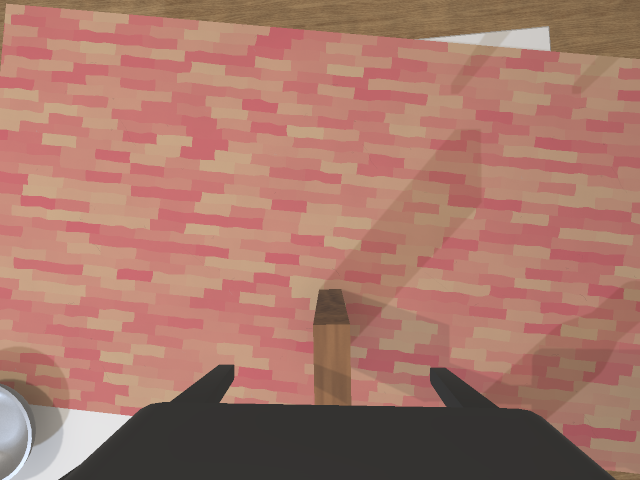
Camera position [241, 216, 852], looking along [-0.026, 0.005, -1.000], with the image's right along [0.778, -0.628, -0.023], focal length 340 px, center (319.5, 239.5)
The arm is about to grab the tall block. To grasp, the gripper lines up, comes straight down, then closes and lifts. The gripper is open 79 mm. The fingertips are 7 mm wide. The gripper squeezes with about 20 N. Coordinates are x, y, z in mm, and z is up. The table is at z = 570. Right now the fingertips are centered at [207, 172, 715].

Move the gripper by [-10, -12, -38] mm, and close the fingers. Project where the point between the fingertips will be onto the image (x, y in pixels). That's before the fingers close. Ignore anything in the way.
[329, 373]

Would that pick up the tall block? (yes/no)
yes
